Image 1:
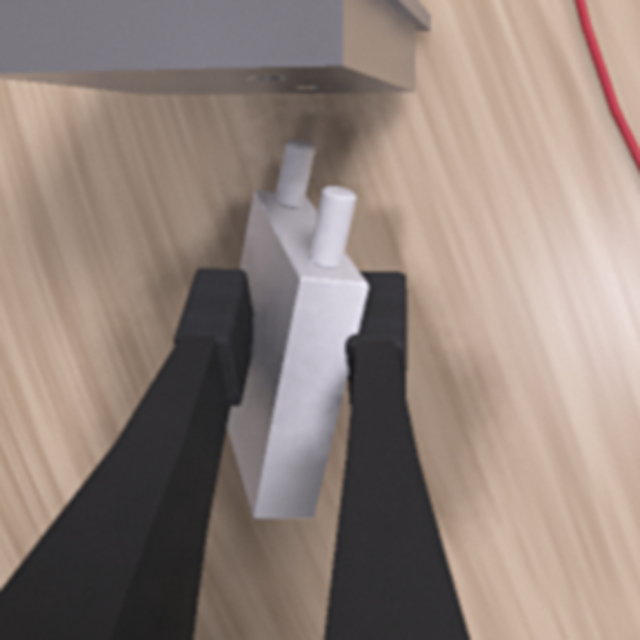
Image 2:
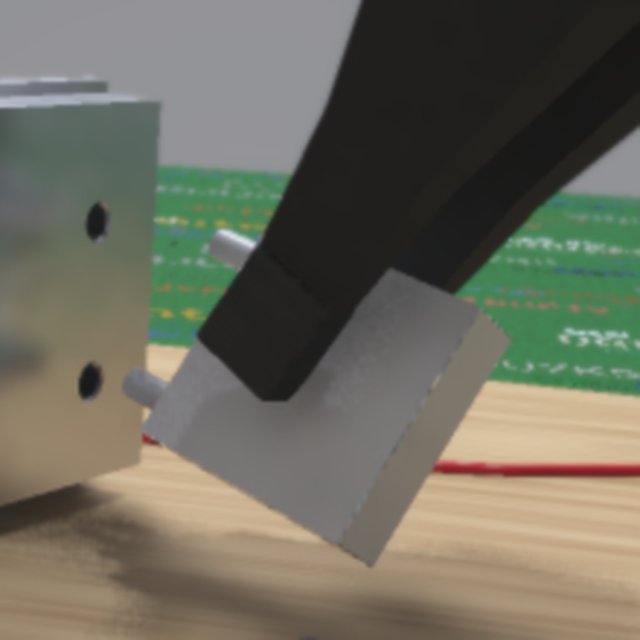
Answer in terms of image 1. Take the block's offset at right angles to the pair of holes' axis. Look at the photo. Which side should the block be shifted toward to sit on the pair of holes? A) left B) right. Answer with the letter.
A

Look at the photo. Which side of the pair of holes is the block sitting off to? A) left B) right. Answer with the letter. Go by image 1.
B

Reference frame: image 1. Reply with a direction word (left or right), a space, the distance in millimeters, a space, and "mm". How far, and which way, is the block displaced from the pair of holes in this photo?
right 5.0 mm

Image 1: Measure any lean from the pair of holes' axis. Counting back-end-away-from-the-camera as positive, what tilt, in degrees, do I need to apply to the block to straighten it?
-12.8 degrees

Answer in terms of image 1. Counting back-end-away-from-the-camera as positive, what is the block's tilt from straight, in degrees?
12.8 degrees

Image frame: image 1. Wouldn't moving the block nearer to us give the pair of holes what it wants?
No

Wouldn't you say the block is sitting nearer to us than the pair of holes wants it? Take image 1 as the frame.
Yes

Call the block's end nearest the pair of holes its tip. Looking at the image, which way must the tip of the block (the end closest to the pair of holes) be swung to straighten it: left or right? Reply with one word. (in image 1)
left

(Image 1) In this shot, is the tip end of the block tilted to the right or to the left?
It's tilted to the right.
